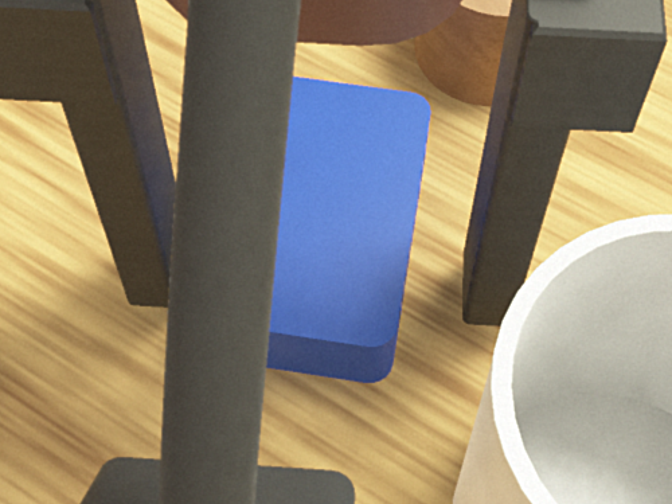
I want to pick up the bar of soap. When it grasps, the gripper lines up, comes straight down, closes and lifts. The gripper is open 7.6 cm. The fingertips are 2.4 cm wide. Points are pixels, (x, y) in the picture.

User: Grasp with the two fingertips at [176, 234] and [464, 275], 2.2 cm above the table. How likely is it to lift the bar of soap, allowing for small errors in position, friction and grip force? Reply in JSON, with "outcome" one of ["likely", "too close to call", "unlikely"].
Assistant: {"outcome": "too close to call"}
